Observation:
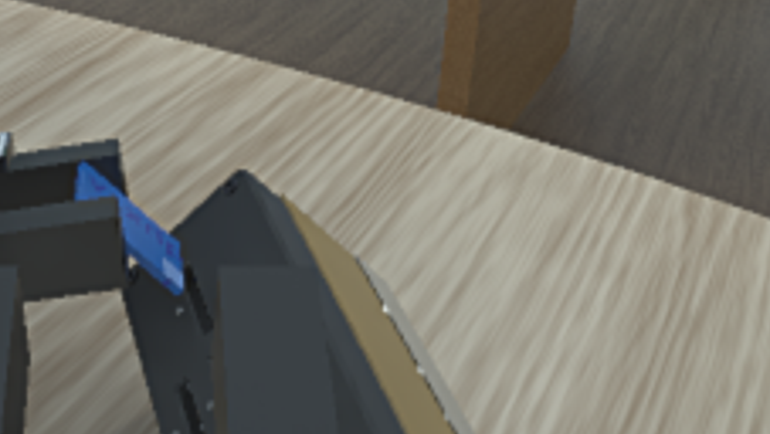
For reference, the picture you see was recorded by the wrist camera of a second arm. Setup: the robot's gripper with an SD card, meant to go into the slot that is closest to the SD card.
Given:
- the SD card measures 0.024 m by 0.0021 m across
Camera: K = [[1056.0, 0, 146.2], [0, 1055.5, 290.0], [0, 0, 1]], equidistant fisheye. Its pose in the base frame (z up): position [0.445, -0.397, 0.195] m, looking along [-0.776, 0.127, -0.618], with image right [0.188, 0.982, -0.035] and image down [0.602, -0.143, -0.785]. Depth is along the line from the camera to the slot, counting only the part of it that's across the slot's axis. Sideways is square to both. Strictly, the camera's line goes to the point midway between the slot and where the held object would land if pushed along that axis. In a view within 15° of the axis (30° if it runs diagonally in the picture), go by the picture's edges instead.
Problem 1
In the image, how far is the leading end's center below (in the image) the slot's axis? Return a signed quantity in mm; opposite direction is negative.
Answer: -3.4

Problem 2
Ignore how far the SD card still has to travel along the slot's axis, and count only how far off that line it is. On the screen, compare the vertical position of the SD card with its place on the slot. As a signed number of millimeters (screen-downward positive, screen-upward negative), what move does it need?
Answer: +3.4 mm

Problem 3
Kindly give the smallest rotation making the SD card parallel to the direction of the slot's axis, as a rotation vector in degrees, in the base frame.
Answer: [-1, 10, 9]

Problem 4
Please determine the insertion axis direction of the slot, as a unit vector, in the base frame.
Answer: [0.00, 0.67, -0.74]

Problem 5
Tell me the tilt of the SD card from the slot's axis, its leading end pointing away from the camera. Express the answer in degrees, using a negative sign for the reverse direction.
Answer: -13

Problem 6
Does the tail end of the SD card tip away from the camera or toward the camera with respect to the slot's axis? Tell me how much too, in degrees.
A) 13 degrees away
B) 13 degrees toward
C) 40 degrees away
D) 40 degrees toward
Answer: A

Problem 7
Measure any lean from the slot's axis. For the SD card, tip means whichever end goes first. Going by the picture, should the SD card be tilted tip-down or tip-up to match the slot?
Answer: tip-up

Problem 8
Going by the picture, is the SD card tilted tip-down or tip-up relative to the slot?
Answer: tip-down

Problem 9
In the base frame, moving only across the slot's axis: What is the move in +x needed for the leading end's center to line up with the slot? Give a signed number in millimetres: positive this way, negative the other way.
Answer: +6.7

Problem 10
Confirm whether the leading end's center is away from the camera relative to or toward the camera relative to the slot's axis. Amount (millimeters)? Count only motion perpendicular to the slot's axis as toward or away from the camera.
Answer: away, 5.8 mm

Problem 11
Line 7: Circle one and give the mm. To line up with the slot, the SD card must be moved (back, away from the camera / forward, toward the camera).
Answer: Forward, toward the camera, 5.8 mm
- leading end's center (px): (178, 268)
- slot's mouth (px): (194, 298)
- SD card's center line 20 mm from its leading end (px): (117, 216)
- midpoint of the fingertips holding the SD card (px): (124, 207)
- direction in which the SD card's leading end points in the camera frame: [0.72, 0.60, 0.34]
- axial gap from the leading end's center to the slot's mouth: 4.7 mm
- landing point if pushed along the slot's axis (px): (191, 278)
